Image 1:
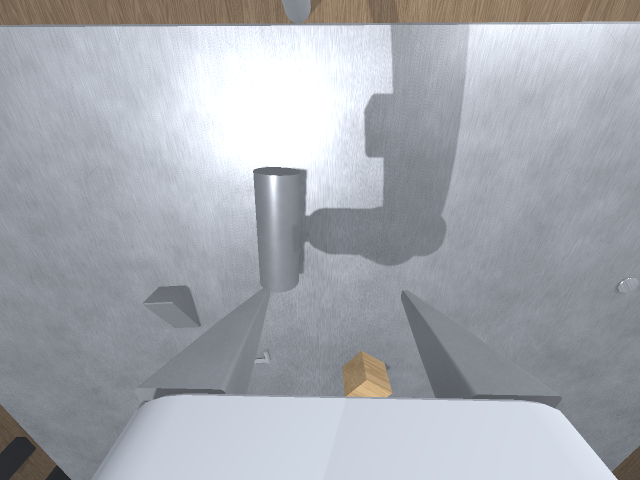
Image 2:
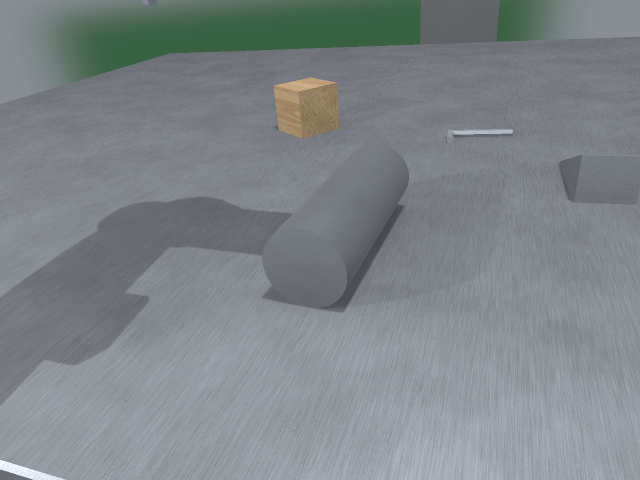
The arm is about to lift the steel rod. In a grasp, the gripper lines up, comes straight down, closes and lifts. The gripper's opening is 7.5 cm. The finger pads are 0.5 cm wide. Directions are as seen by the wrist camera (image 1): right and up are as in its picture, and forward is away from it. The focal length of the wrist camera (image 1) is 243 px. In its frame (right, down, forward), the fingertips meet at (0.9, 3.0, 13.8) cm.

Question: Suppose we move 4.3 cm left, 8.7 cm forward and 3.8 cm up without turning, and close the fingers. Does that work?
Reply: No.

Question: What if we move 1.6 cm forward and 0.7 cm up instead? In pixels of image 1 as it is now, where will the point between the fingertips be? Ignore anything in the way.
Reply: (334, 275)

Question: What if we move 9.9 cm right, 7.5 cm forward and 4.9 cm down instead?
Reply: (443, 330)
